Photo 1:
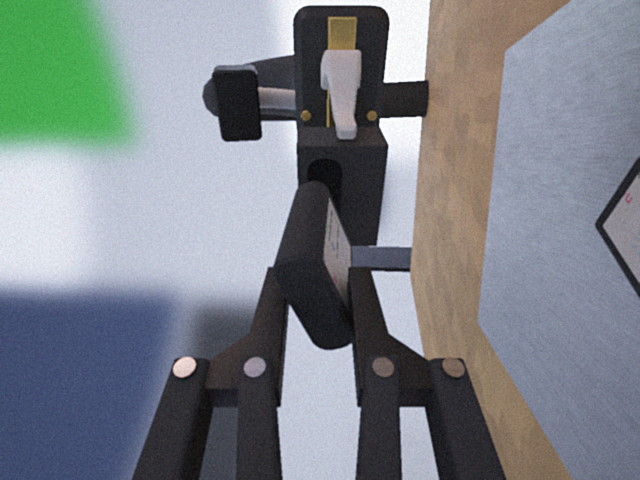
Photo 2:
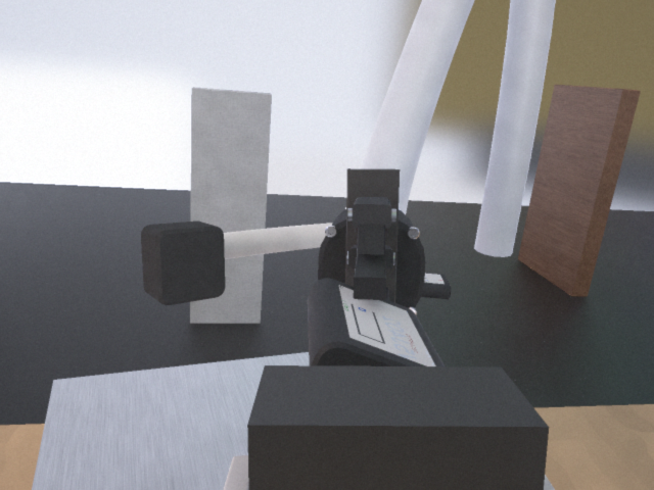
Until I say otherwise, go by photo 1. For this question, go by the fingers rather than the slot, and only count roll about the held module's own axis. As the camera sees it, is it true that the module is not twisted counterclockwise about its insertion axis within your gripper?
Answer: No
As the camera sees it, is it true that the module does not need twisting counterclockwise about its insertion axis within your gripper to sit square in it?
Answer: Yes
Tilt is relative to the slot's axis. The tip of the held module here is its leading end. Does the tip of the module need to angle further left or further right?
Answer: Further left
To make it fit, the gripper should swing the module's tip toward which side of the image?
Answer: Left
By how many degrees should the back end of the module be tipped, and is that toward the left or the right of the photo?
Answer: 4°, toward the right.
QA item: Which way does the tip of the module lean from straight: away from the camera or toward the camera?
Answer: The tip leans 3° away from the camera.
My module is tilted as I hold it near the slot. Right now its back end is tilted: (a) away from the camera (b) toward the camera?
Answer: b
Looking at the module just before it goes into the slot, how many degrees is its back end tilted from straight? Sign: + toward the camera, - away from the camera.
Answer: +3°
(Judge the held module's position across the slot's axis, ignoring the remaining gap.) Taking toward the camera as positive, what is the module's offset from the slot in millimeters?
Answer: -2.4 mm
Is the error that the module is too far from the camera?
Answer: Yes
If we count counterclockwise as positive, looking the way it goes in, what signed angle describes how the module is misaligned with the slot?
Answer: 22°
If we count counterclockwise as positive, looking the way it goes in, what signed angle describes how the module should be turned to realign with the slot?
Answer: -22°
